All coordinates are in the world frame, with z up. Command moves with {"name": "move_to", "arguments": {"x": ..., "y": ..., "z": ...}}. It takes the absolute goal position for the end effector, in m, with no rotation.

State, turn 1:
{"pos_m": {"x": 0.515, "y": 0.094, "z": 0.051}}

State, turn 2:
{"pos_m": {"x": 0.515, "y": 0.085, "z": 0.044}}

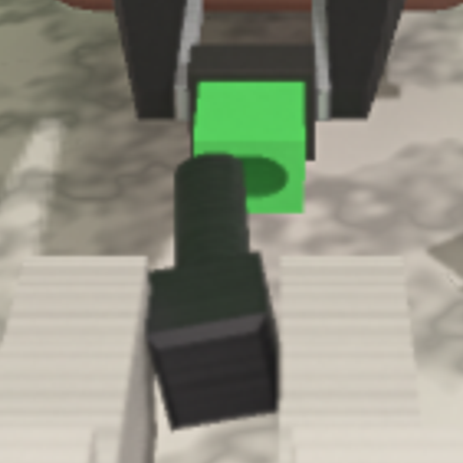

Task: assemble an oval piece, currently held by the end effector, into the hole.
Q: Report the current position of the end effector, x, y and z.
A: {"x": 0.515, "y": 0.085, "z": 0.044}
